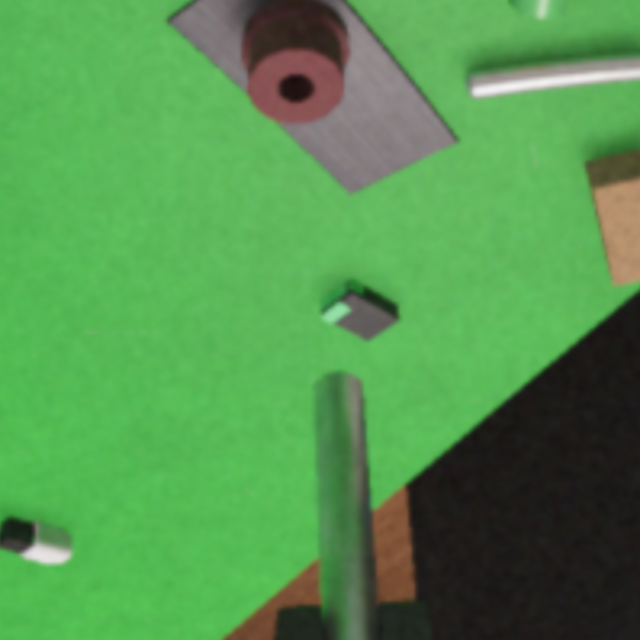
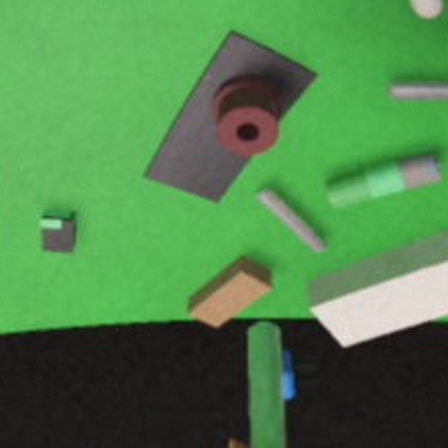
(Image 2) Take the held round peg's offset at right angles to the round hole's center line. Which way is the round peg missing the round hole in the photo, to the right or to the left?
It's missing it to the right.
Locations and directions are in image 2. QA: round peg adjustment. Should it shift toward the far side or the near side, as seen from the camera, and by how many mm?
Near side, 5.5 mm
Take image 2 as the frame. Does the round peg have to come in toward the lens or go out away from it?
in
